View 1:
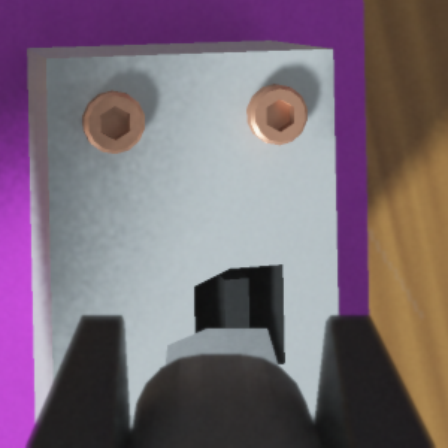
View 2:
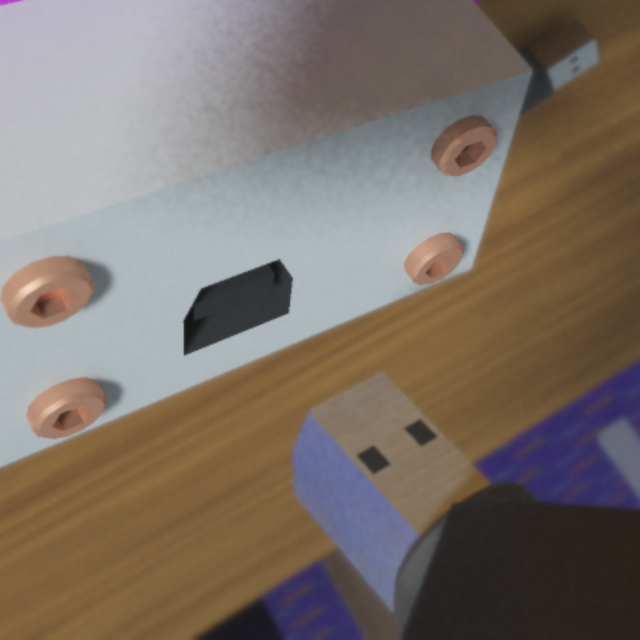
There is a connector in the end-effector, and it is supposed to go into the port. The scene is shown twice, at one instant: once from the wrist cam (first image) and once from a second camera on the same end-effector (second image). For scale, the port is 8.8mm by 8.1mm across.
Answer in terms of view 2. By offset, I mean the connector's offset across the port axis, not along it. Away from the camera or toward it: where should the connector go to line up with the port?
Away from it
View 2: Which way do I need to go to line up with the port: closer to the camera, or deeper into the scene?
Deeper into the scene.
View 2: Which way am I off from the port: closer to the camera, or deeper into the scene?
Closer to the camera.
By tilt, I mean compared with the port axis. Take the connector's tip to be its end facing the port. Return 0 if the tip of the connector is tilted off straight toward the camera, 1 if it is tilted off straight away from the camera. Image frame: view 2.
1
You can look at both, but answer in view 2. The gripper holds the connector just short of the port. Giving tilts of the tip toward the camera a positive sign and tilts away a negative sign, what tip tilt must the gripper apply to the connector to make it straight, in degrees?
+11°
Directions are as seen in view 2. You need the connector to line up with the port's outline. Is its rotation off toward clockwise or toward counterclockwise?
It's off toward clockwise.
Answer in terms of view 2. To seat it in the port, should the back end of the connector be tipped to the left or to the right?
left
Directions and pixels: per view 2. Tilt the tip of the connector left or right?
Right
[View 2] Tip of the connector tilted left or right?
Left
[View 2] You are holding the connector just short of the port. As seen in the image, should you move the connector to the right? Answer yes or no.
No
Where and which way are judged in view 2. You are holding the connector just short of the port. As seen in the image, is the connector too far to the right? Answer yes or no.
Yes
